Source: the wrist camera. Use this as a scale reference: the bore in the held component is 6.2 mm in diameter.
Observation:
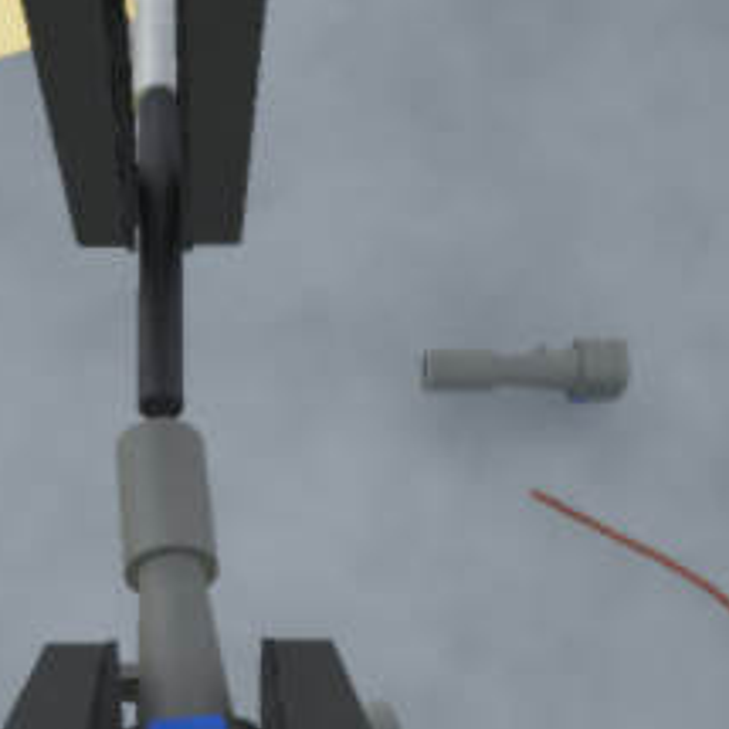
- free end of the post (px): [160, 408]
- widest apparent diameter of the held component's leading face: 89 px
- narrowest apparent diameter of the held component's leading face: 59 px
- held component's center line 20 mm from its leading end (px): [172, 582]
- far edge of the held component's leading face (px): [160, 475]
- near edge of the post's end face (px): [160, 394]
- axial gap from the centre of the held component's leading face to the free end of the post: 4.6 mm
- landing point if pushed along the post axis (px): [160, 414]
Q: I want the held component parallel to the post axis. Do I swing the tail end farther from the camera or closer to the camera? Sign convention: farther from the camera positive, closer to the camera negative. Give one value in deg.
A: +8
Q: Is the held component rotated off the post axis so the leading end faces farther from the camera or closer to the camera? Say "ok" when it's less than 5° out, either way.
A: farther
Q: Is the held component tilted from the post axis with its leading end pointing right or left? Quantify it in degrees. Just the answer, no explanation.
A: 4° left
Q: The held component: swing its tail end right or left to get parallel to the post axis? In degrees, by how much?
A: 4° left
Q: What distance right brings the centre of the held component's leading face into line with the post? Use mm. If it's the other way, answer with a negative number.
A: +0.1
